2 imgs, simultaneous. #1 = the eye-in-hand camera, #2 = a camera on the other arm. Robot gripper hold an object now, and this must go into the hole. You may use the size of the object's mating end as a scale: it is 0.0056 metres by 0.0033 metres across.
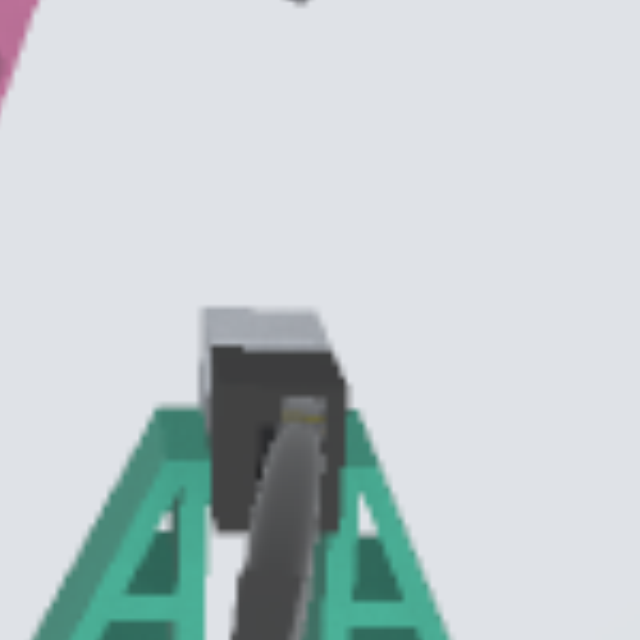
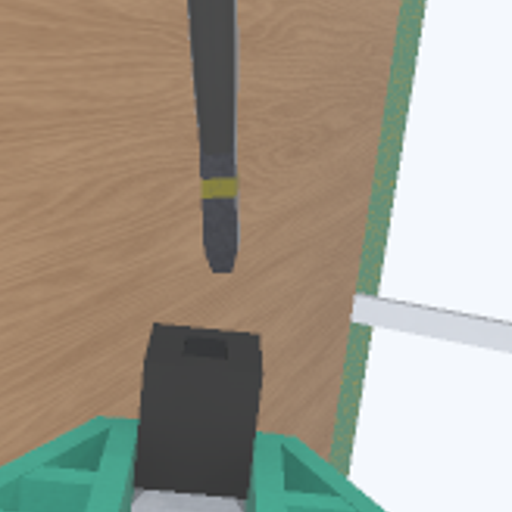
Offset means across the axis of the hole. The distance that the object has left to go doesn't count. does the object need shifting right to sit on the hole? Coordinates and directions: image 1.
no
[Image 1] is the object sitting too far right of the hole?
yes
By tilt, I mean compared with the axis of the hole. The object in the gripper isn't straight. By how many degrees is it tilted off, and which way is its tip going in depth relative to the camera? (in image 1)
3.4°, tip away from the camera
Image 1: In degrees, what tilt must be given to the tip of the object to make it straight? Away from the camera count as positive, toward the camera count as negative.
-3.4°
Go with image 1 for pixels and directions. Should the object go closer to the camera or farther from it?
Farther
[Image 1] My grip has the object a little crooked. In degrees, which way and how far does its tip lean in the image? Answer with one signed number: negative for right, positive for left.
-7.5°
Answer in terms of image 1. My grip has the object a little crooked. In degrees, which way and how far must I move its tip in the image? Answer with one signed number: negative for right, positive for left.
7.5°
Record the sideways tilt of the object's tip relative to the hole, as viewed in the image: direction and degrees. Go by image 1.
Right, 7.5°
